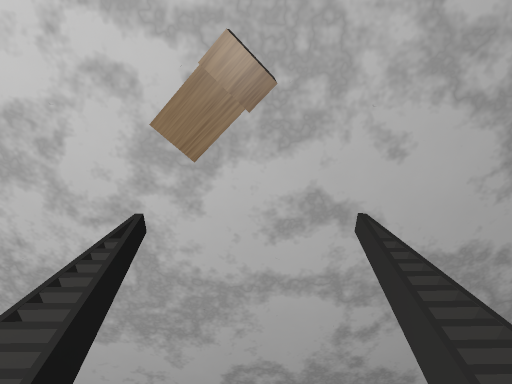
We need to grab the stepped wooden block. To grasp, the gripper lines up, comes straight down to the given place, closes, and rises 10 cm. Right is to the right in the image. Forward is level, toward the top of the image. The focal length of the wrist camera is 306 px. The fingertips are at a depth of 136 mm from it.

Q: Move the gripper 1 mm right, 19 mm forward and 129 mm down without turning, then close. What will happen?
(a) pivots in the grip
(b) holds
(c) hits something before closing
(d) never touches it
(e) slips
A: e

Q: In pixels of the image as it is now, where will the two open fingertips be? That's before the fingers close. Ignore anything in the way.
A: (192, 112) and (310, 113)

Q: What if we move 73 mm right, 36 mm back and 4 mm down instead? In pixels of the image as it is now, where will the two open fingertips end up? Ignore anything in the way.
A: (302, 277) and (484, 276)

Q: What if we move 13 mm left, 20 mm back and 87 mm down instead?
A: (169, 180) and (298, 180)

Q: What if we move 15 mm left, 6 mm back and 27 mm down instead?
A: (133, 205) and (310, 205)

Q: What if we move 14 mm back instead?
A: (150, 248) and (351, 248)

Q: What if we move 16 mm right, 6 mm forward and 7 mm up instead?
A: (175, 219) and (400, 219)

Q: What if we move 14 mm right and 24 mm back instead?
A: (182, 264) and (377, 263)

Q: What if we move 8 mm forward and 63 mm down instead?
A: (174, 155) and (327, 156)

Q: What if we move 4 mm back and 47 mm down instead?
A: (170, 184) and (330, 184)
